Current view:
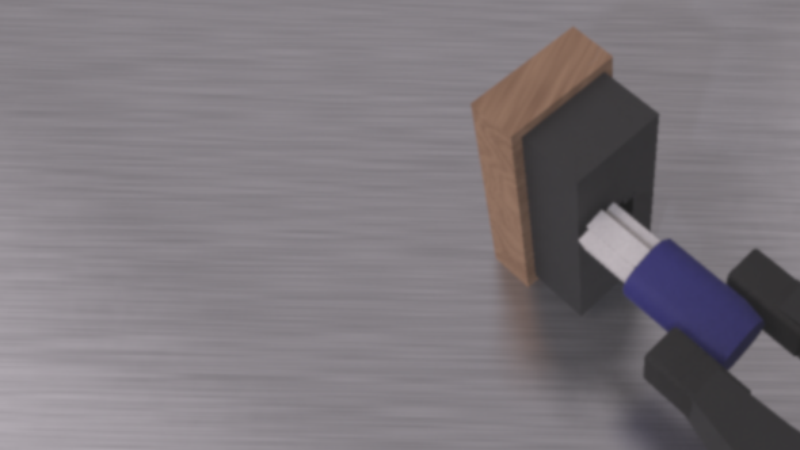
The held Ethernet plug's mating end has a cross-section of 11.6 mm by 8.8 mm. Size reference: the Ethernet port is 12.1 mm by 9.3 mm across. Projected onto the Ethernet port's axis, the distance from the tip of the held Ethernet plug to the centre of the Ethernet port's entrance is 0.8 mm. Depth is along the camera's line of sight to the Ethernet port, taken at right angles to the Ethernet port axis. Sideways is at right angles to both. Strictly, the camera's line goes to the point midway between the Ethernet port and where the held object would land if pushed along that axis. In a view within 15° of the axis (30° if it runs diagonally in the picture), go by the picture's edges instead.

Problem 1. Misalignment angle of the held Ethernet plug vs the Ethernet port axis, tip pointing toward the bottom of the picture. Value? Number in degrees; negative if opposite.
0
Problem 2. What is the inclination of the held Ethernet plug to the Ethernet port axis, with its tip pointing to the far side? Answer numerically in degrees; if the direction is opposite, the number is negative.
0
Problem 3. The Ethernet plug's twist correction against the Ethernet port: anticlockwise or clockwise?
The twist correction is clockwise.
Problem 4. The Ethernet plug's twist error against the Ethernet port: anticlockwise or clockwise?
The twist error is anticlockwise.
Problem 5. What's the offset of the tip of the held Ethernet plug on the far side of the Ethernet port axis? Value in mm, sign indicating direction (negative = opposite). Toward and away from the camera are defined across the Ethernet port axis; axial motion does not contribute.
-8
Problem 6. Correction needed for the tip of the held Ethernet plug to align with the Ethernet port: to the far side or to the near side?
Far side
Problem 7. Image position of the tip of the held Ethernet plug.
[598, 225]
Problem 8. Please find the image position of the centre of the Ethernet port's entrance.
[615, 219]
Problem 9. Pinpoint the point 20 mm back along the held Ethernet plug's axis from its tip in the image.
[663, 280]
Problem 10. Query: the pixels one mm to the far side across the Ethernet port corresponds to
1.5
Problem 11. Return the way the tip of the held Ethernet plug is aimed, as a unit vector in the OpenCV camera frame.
[-0.73, -0.58, 0.37]
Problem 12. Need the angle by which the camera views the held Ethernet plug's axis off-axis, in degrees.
69
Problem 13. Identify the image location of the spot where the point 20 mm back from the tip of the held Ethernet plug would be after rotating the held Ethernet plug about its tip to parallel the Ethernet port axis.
[663, 280]
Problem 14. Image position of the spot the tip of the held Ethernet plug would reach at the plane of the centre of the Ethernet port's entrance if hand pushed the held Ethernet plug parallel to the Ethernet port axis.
[596, 223]
